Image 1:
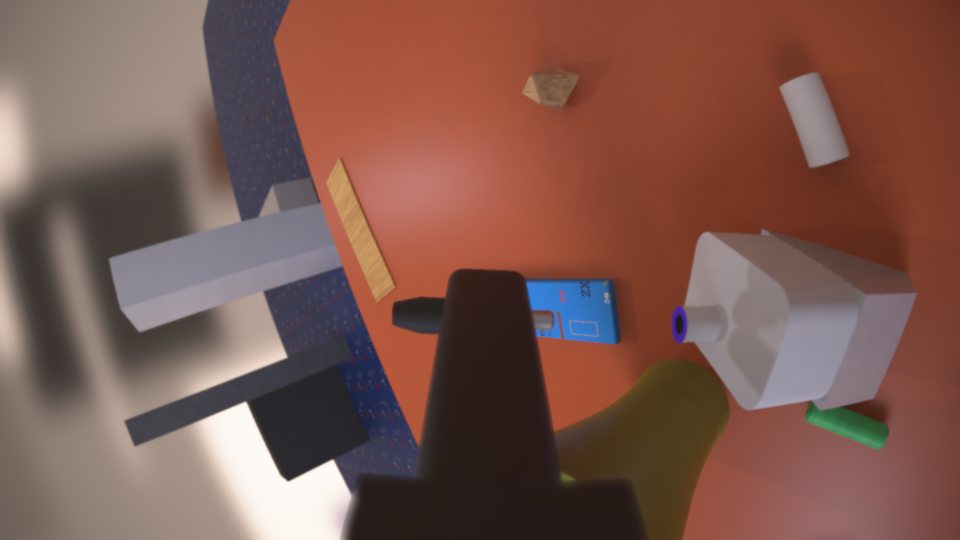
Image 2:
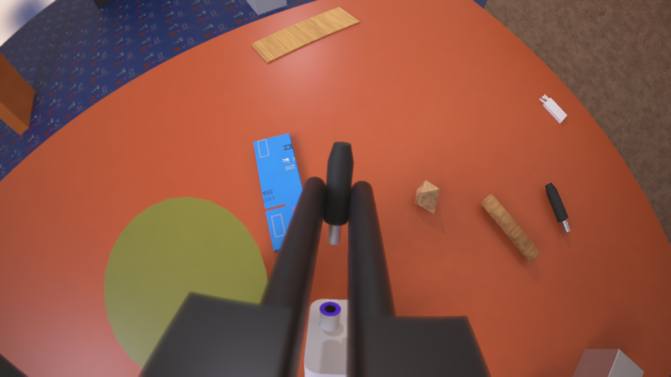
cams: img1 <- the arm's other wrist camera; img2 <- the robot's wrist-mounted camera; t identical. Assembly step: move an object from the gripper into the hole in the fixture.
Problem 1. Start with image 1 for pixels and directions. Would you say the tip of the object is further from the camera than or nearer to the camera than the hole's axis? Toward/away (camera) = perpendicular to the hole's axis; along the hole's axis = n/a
Further
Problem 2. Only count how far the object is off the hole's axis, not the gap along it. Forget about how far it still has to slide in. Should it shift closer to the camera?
Yes
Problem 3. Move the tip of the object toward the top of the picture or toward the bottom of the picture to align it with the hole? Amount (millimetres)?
1.6 mm down
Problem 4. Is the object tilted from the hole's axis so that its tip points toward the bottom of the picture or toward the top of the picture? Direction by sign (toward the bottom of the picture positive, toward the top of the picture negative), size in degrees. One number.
2
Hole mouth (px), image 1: (679, 324)
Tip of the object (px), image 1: (553, 320)
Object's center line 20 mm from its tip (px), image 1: (478, 317)
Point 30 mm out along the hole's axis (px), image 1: (577, 326)
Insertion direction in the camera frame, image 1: [1.00, 0.01, 0.00]
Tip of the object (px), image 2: (333, 242)
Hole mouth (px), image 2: (330, 308)
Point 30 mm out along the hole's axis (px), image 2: (332, 258)
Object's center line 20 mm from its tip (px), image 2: (337, 199)
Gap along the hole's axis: 36.2 mm
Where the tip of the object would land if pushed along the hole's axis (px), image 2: (331, 305)
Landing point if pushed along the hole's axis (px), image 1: (675, 318)
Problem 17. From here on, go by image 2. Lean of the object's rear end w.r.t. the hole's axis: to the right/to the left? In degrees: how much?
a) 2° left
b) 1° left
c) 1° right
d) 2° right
d
